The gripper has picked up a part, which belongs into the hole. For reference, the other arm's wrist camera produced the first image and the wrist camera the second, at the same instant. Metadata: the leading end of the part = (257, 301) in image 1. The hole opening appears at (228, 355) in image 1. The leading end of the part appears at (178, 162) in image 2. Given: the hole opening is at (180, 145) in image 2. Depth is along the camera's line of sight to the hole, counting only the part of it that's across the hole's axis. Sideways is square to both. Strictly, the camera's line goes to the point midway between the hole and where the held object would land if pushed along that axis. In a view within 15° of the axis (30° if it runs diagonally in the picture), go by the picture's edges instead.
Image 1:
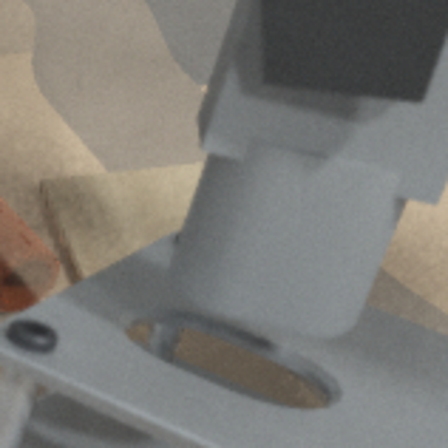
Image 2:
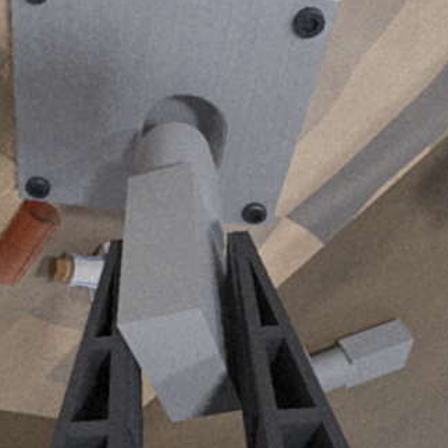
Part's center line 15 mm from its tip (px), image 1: (297, 196)
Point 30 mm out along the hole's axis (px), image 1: (308, 142)
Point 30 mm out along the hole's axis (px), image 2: (177, 230)
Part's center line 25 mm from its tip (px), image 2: (180, 237)
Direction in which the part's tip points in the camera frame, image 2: [0.01, -0.61, 0.79]
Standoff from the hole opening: 0.83 cm
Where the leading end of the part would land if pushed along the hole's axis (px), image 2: (179, 142)
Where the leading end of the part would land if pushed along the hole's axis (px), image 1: (236, 357)
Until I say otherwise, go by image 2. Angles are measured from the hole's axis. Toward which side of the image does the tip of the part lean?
Left
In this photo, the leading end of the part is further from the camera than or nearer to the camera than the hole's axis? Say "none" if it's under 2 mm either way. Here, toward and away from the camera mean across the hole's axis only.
none
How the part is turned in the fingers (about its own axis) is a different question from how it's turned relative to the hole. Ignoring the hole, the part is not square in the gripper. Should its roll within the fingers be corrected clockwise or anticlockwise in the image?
Clockwise
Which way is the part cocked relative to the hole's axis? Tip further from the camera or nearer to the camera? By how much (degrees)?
1° further
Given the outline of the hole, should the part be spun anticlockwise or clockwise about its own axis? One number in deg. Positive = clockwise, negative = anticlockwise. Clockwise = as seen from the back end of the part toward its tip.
24
